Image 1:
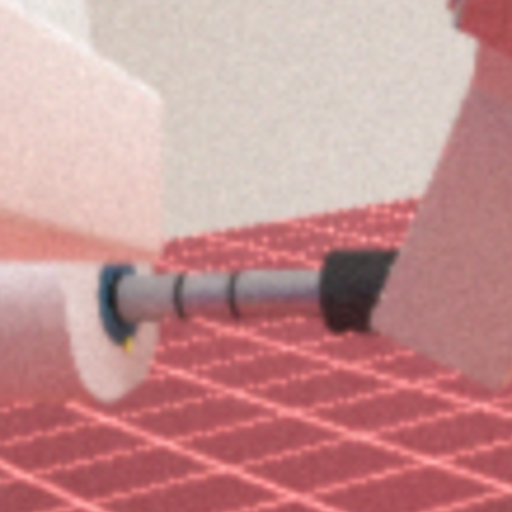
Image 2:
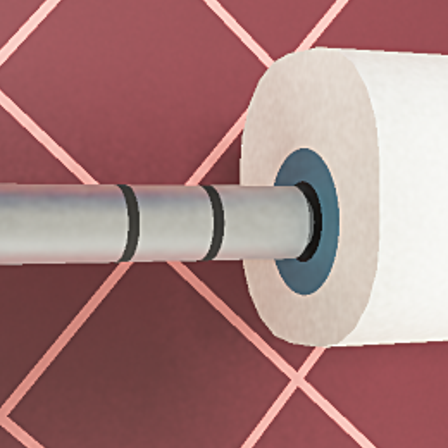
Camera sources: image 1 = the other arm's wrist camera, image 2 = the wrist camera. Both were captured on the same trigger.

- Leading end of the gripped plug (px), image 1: (121, 298)
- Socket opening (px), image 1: (119, 299)
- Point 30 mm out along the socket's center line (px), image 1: (332, 293)
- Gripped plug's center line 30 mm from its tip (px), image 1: (334, 292)
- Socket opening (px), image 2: (303, 221)
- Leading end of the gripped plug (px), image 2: (301, 222)
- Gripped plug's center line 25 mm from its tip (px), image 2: (24, 223)
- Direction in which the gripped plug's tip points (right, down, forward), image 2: [0.87, 0.01, 0.49]
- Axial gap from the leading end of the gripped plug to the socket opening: 0.1 mm
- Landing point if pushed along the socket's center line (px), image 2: (303, 222)
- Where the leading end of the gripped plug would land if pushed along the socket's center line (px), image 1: (119, 298)
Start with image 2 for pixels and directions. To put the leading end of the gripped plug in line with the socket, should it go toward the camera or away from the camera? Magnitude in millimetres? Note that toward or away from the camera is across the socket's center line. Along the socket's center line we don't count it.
Away, 0.1 mm
